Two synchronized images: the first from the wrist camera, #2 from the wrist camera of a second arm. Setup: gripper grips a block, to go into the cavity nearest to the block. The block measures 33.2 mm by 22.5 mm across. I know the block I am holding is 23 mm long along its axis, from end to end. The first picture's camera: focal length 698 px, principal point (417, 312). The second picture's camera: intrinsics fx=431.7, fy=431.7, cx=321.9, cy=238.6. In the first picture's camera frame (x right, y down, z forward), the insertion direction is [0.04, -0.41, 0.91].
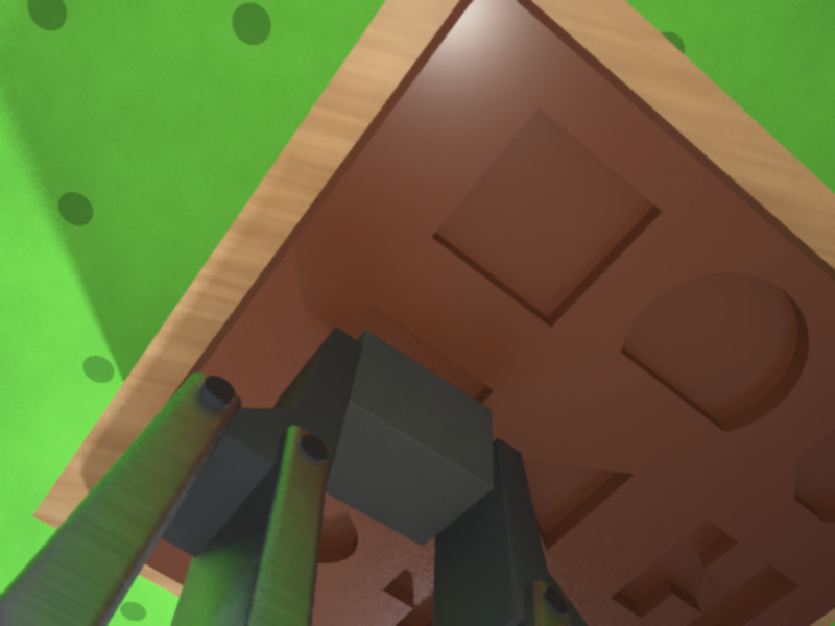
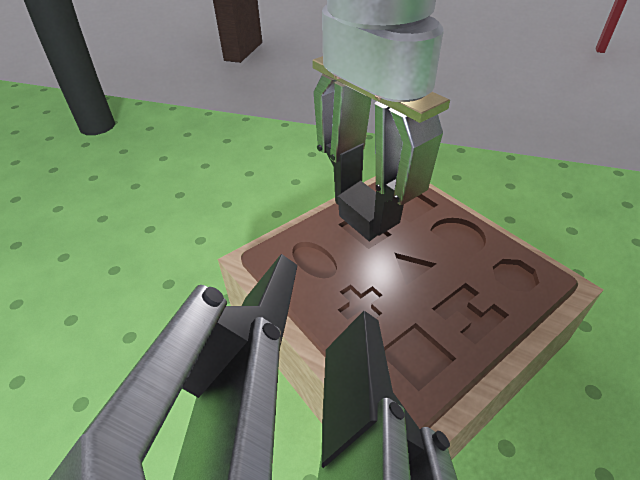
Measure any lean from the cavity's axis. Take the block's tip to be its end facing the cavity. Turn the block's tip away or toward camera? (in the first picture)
away

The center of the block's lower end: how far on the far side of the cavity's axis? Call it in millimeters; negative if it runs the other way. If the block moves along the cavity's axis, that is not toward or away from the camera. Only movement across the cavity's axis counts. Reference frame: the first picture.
-0.5
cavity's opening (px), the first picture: (402, 384)
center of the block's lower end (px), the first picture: (399, 402)
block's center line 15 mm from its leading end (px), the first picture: (392, 451)
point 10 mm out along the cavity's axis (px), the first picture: (399, 408)
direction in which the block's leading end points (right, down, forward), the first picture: [0.07, -0.54, 0.84]
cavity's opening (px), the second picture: (364, 229)
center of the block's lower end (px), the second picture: (365, 220)
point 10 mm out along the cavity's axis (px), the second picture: (365, 219)
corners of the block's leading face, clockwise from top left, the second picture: (339, 216), (361, 201), (391, 225), (369, 242)
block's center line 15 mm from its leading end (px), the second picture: (364, 207)
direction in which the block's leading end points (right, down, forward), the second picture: [0.09, 0.61, 0.79]
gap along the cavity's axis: 8.4 mm
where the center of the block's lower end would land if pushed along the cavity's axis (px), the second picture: (364, 229)
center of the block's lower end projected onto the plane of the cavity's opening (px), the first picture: (401, 382)

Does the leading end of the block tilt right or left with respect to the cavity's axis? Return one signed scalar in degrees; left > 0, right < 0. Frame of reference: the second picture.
-3

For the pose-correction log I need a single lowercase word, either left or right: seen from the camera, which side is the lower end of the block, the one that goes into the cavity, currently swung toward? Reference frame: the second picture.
right
